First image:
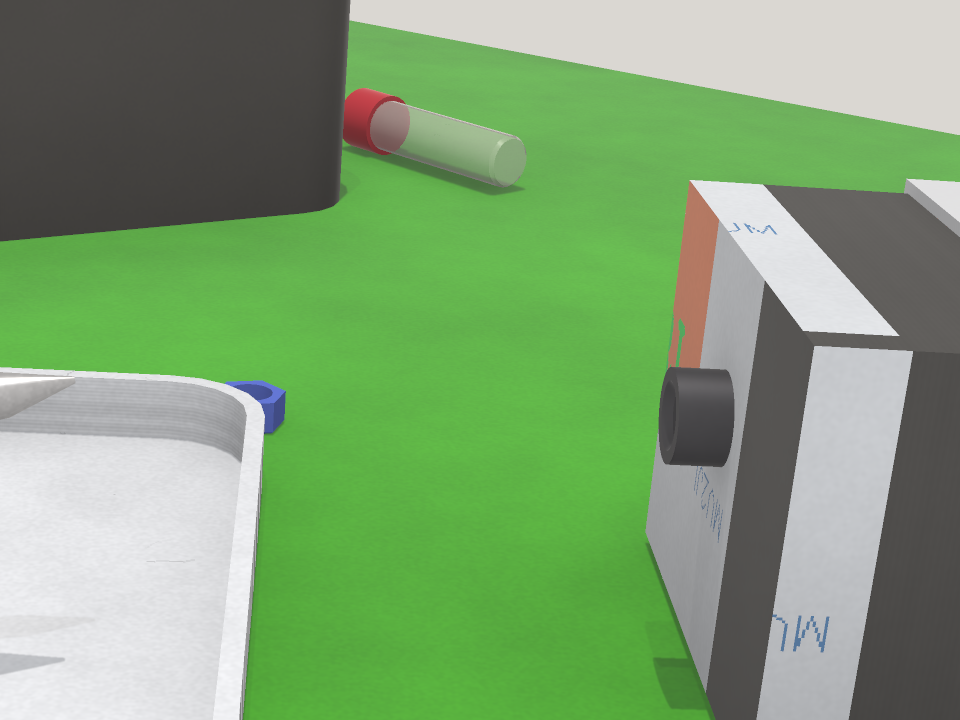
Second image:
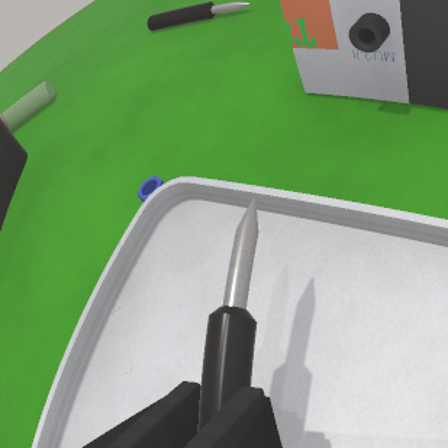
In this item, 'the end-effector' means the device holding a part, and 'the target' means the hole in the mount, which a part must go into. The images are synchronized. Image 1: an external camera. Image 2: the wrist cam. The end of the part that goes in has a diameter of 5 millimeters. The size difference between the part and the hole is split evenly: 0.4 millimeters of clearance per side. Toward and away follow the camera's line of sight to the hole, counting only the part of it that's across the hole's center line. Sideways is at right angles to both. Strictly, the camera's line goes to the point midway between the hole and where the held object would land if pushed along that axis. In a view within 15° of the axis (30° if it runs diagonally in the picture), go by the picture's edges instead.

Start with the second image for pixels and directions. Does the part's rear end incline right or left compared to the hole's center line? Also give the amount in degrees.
17.3° right
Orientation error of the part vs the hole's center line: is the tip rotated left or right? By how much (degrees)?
17.3° left
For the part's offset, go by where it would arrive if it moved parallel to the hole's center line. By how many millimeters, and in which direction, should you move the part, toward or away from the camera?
3.3 mm away from the camera
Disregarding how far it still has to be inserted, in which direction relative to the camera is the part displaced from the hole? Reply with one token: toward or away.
toward
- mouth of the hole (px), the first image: [668, 415]
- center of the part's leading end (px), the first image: [74, 379]
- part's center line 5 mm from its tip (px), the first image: [28, 389]
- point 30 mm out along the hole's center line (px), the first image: [405, 402]
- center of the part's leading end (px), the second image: [254, 199]
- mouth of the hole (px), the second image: [365, 37]
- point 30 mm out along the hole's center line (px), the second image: [318, 97]
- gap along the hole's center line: 66.1 mm
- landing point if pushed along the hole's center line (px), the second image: [372, 33]
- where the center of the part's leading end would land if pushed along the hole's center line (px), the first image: [675, 409]
